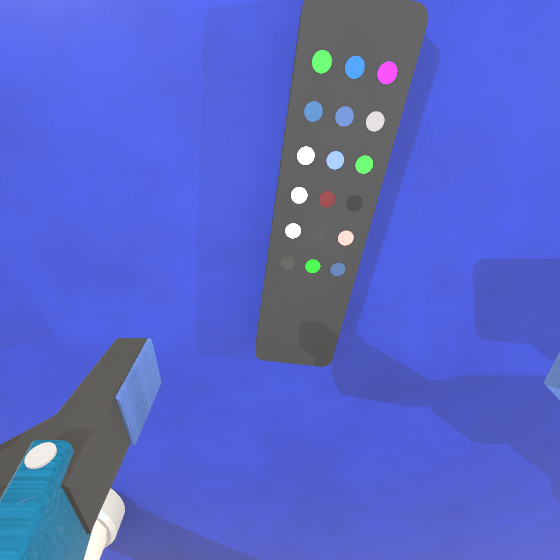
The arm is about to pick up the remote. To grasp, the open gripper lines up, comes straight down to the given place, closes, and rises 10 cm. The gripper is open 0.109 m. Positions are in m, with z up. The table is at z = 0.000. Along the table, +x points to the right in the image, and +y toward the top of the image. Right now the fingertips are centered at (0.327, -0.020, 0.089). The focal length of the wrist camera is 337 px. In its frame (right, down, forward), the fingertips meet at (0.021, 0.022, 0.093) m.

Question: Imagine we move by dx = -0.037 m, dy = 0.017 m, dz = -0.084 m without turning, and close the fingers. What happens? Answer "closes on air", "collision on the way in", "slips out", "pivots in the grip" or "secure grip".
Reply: collision on the way in

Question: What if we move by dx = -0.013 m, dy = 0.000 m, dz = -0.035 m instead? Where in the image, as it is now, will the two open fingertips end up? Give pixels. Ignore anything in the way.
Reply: (152, 294) and (450, 295)

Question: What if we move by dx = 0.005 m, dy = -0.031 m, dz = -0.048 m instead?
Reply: (215, 339) and (459, 340)

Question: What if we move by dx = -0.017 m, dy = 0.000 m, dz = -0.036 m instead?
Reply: (142, 293) and (437, 293)
